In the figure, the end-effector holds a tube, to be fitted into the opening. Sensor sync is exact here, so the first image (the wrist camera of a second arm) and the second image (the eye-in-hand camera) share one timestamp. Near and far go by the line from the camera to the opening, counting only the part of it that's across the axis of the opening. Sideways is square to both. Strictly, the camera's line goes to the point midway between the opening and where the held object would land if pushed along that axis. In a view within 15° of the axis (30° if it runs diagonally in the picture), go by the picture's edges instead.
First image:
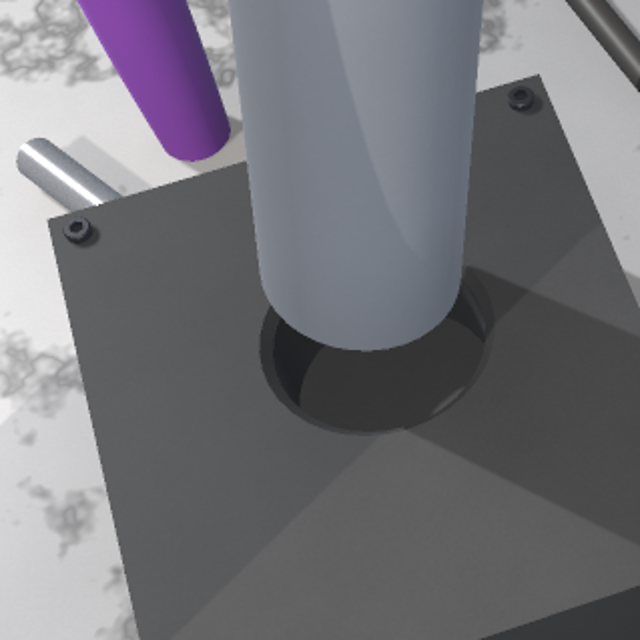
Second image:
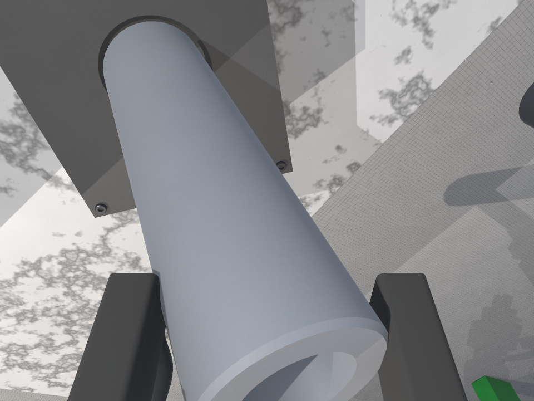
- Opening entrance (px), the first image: (377, 333)
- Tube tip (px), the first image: (361, 269)
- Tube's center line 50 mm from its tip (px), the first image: (357, 54)
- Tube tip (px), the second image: (154, 71)
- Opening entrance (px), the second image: (157, 72)
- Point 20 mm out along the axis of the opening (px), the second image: (155, 97)
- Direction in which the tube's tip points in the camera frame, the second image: [-0.37, -0.62, 0.69]
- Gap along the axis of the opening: 11.4 mm
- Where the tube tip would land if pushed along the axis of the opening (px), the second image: (155, 57)
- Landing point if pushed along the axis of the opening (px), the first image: (375, 307)

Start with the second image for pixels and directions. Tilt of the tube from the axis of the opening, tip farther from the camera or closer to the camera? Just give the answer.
Farther

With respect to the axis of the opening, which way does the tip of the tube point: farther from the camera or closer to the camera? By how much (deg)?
Farther, 3 deg

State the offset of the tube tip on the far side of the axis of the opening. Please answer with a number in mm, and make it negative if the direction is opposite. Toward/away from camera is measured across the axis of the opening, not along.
-5.9

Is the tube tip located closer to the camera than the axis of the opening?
Yes
